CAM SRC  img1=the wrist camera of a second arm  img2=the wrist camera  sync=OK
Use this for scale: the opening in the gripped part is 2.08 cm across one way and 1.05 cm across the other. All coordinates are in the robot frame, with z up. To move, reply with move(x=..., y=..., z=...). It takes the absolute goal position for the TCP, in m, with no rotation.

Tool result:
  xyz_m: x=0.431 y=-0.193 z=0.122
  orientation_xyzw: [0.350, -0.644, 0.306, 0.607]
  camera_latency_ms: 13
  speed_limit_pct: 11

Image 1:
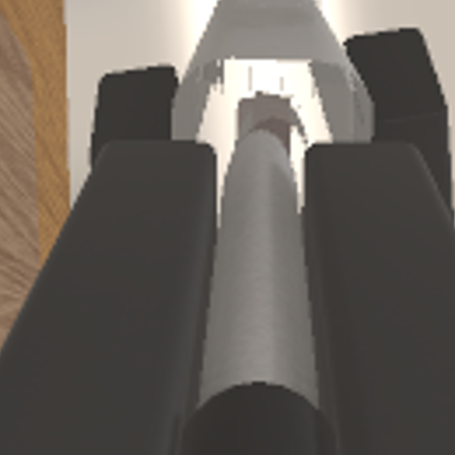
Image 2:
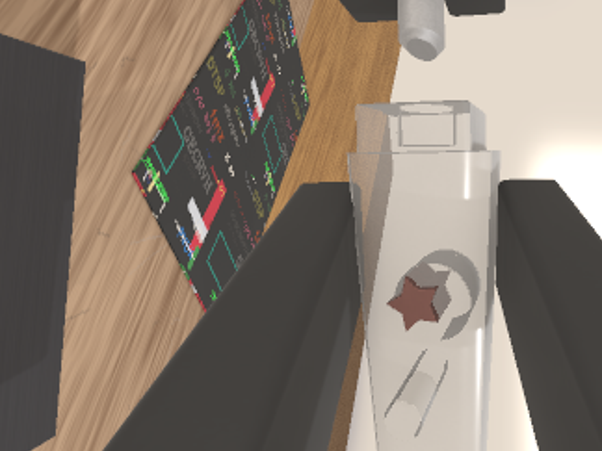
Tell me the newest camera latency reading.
13 ms
